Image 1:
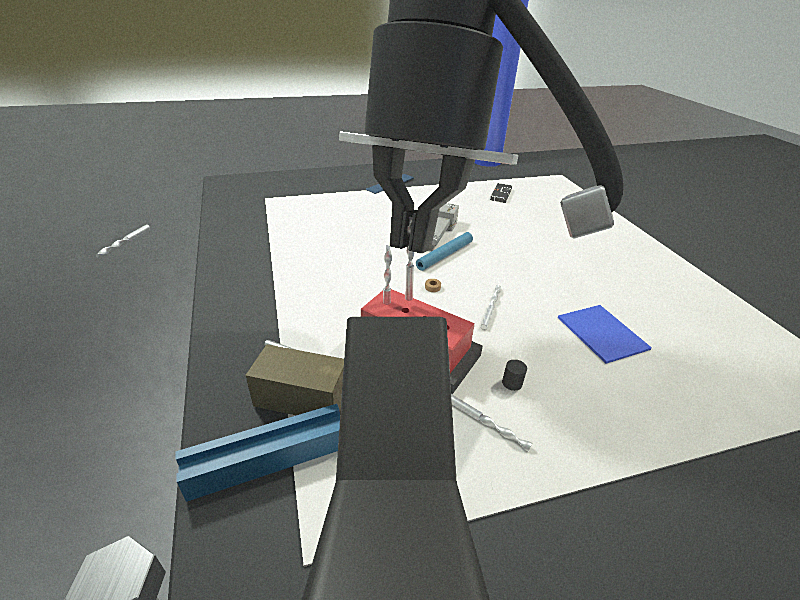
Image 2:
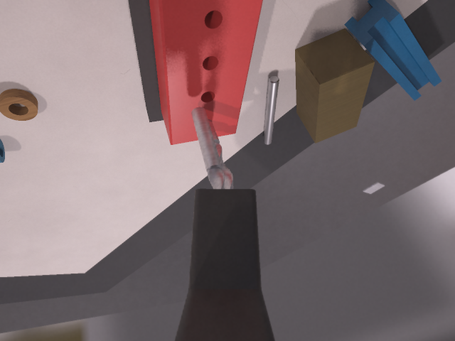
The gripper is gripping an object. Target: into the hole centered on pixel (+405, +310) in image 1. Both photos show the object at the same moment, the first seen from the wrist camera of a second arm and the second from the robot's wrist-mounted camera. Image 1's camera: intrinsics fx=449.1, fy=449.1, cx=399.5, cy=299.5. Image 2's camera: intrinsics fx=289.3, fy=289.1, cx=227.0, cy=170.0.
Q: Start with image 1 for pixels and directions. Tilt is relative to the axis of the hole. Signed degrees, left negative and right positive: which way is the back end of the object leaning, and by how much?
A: -2°
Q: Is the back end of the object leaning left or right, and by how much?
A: Left, 2°
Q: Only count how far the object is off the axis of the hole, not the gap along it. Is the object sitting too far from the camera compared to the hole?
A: Yes
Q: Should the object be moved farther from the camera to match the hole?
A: No
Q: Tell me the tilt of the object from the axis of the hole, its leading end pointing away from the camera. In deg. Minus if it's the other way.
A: -4
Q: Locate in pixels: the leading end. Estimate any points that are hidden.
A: [409, 299]
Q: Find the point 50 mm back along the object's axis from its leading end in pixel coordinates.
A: [410, 239]
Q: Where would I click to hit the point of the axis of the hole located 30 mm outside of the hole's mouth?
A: [407, 277]
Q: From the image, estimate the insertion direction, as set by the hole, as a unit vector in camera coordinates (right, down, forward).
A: [-0.04, 0.80, 0.60]
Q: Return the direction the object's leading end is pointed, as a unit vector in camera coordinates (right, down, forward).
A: [-0.01, 0.84, 0.55]
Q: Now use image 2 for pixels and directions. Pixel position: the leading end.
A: [198, 111]
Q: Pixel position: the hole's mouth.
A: [208, 97]
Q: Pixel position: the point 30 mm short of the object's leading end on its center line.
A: [215, 171]
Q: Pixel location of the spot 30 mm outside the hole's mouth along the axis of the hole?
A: [229, 150]
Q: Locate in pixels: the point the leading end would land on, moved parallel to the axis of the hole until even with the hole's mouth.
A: [194, 100]
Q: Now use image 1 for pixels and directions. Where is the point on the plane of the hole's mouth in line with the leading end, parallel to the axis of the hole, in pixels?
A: [408, 305]
